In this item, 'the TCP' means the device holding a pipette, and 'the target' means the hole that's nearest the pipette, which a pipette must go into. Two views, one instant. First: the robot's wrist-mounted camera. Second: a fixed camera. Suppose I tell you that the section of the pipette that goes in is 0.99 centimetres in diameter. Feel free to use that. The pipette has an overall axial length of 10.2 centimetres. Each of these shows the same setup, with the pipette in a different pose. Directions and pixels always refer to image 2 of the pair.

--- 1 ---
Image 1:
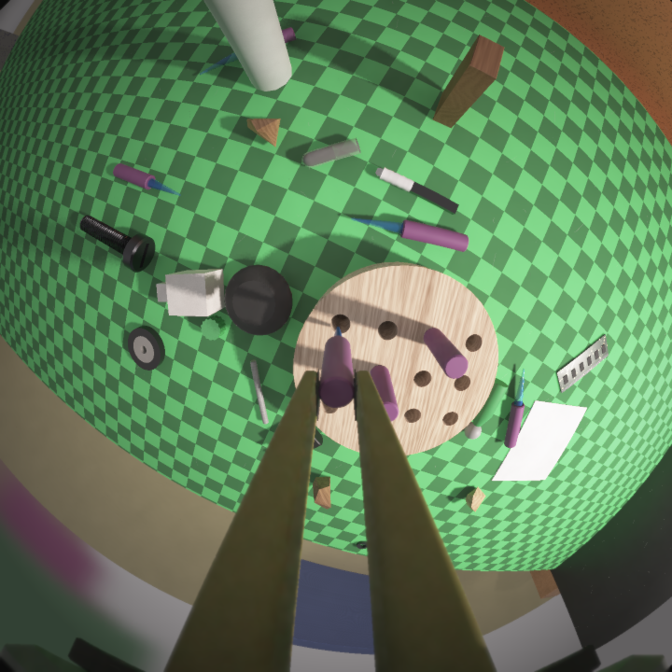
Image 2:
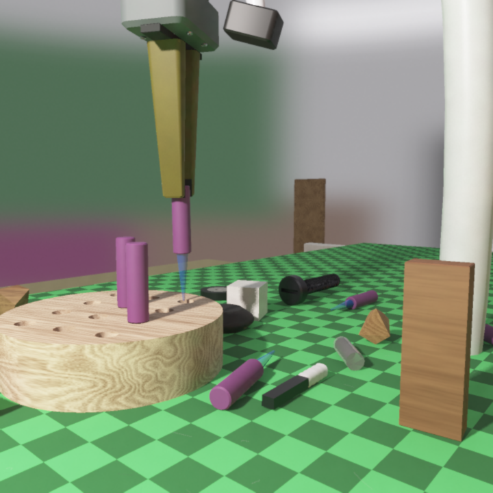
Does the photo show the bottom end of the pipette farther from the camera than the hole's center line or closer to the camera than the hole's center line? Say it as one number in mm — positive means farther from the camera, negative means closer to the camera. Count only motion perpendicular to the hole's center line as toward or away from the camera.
+2.7
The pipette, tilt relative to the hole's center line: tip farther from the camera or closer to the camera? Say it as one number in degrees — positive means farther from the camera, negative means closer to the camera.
+2.6
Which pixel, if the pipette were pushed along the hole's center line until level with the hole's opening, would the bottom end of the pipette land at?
(183, 300)

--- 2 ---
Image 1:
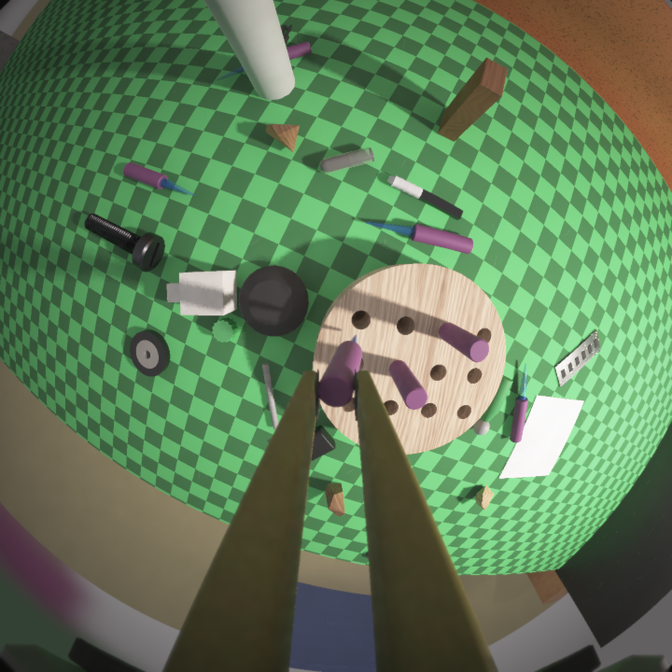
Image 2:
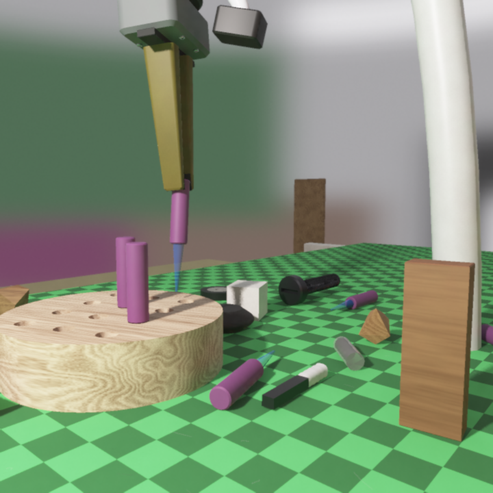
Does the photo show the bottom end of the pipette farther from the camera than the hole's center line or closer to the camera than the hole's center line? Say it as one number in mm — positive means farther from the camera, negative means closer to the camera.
+8.3
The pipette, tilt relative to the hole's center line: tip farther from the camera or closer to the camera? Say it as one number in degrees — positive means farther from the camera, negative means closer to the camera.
-8.8
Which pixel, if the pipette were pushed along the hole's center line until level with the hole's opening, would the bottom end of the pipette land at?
(176, 299)

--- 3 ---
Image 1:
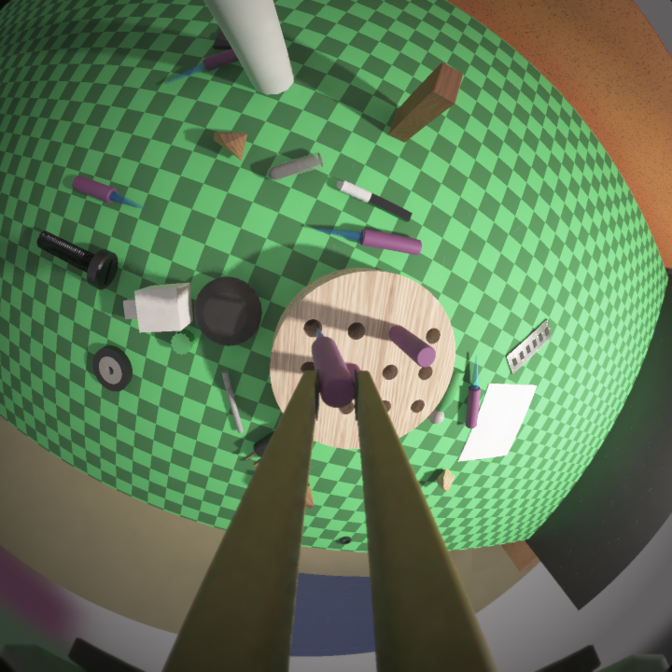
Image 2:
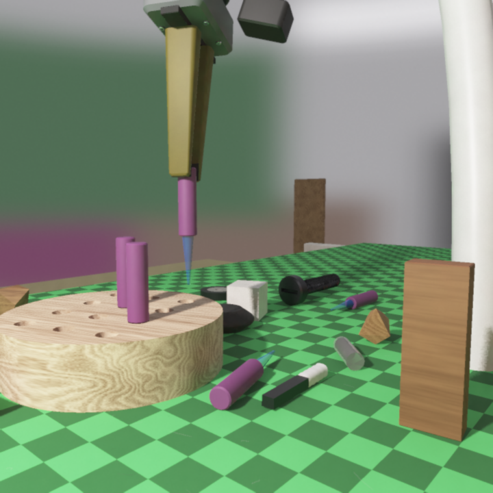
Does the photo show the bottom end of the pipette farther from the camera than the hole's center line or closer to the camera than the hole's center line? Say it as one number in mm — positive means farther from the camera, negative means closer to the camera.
-3.5
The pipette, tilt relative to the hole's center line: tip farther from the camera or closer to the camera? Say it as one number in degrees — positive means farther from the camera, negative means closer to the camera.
-0.9
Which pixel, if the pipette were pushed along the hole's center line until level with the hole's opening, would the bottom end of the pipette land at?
(188, 302)

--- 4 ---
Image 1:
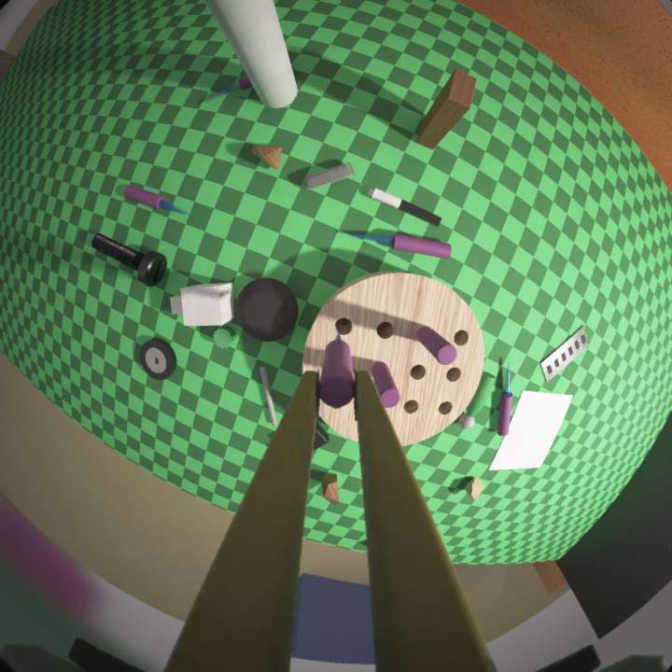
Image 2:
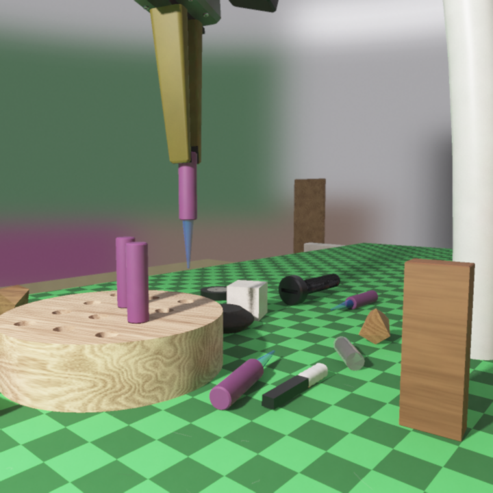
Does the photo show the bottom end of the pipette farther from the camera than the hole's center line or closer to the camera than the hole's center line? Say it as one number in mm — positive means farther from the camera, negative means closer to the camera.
+3.7
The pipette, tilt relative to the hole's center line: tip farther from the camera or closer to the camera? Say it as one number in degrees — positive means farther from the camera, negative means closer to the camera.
0.0
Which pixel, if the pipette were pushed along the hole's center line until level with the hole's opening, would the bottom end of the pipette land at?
(188, 300)

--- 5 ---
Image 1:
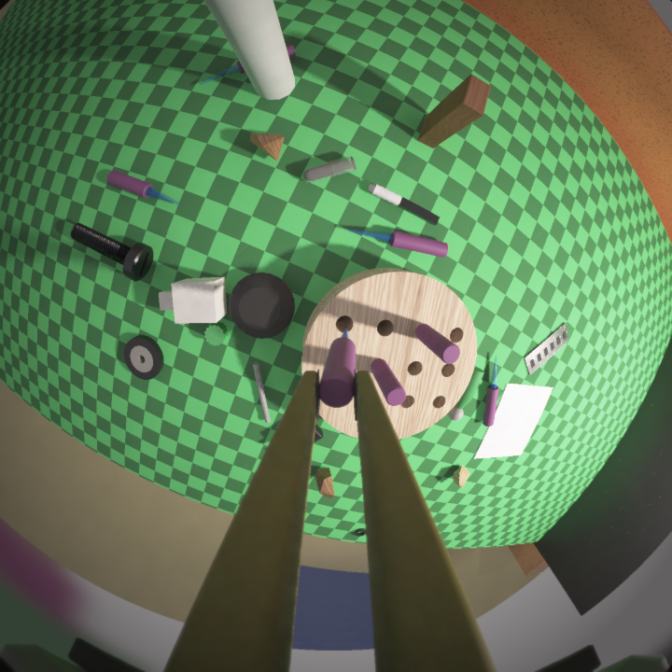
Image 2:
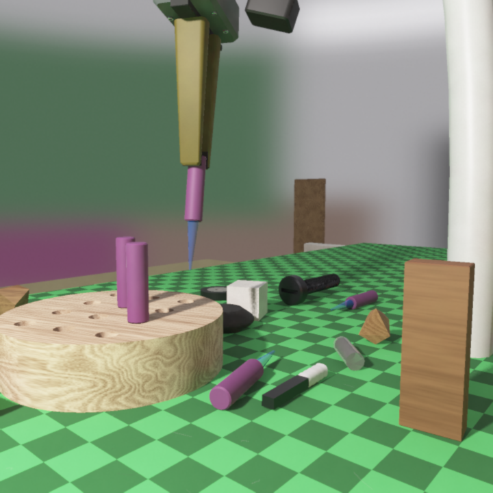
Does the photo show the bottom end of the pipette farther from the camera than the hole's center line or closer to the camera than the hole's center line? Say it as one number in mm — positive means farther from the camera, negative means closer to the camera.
+1.0
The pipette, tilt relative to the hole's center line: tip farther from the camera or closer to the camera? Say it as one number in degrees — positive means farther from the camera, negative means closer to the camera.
-8.7
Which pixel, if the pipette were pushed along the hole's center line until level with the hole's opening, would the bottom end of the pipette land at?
(190, 300)
